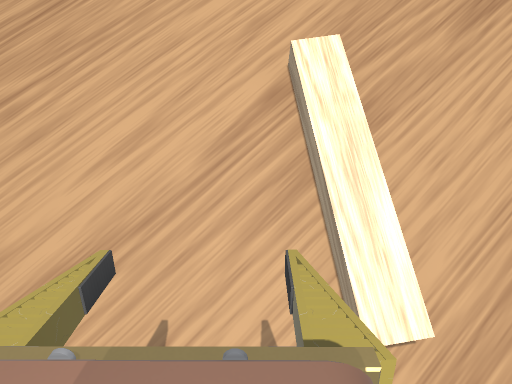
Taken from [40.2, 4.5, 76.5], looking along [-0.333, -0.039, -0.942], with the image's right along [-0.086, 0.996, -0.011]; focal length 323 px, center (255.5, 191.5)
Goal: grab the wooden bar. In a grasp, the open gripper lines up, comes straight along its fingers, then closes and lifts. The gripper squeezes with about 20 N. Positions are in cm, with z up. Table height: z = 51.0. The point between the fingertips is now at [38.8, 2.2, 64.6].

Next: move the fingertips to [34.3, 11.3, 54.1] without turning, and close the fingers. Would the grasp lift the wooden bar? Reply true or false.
true

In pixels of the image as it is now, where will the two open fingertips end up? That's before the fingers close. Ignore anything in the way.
[319, 227] and [407, 227]

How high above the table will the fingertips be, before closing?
3.1 cm

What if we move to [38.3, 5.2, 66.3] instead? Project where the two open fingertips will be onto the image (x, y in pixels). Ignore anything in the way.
[190, 244] and [387, 244]

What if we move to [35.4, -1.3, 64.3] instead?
[54, 170] and [205, 169]

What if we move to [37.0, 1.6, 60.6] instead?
[145, 233] and [268, 233]

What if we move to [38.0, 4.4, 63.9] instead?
[182, 246] and [342, 246]

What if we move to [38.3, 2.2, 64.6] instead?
[117, 246] and [285, 246]

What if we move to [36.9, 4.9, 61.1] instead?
[209, 235] and [338, 235]

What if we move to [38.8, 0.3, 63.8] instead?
[75, 260] and [234, 260]
